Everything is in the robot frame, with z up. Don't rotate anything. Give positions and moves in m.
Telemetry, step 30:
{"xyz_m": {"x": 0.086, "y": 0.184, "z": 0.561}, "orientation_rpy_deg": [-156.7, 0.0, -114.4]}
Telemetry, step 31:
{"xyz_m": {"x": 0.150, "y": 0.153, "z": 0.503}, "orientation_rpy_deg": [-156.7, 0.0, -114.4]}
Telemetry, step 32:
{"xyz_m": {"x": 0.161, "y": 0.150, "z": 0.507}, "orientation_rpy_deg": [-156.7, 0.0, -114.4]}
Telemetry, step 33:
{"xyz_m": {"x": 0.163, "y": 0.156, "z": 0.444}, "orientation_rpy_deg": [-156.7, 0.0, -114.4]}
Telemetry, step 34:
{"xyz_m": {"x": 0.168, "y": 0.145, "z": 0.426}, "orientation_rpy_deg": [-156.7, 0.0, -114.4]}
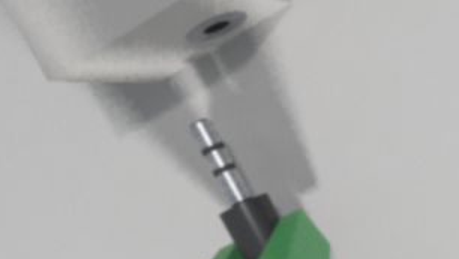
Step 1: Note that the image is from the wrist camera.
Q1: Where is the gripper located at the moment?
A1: {"x": 0.168, "y": 0.145, "z": 0.426}

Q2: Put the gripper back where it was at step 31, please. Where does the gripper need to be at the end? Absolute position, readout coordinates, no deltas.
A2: {"x": 0.150, "y": 0.153, "z": 0.503}
